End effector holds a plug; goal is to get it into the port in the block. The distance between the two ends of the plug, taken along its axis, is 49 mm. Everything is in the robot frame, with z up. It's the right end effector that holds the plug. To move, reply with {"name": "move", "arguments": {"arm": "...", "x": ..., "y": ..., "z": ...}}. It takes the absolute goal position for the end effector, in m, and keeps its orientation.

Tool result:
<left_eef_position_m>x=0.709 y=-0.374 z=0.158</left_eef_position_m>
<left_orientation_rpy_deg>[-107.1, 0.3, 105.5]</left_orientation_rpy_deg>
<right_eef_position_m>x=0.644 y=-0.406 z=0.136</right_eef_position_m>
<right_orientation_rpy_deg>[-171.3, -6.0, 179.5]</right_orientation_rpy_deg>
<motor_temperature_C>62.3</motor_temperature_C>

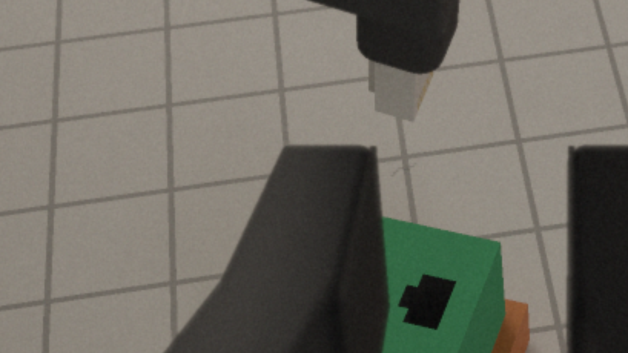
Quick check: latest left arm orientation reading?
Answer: [-107.1, 0.3, 105.5]

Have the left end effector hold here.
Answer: {"name": "move", "arguments": {"arm": "left", "x": 0.709, "y": -0.374, "z": 0.158}}

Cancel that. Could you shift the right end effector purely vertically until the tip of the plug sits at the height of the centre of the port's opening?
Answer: {"name": "move", "arguments": {"arm": "right", "x": 0.644, "y": -0.406, "z": 0.077}}
